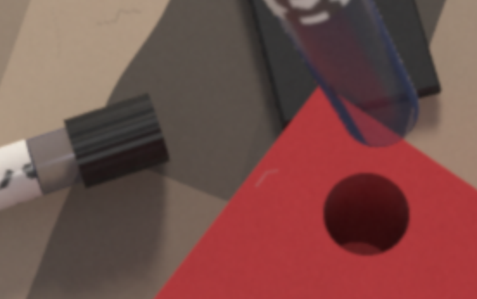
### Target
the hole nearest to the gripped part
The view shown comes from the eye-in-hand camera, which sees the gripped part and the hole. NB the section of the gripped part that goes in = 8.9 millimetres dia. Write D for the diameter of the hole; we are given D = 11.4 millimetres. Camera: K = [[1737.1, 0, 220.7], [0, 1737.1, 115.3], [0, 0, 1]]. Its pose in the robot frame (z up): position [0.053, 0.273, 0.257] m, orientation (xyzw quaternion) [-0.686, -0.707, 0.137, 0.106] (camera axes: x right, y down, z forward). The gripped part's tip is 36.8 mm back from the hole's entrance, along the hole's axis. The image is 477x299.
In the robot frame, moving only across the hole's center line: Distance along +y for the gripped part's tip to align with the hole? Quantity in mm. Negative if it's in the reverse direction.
0
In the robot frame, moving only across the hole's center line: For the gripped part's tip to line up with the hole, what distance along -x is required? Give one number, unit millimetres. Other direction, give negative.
-1
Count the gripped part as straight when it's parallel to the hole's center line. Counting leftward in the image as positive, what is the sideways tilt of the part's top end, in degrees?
13°
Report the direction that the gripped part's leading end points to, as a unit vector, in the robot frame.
[-0.01, 0.22, -0.97]
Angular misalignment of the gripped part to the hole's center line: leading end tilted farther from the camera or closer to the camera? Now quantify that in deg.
3 degrees farther
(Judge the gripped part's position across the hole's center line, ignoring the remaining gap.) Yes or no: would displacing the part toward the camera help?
Yes
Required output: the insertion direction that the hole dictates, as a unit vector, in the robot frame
[0.00, 0.00, -1.00]
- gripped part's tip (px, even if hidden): [381, 112]
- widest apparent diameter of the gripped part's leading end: 72 px
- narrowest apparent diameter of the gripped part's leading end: 66 px
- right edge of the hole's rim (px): [409, 220]
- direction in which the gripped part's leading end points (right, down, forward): [0.26, 0.32, 0.91]
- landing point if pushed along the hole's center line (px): [367, 207]
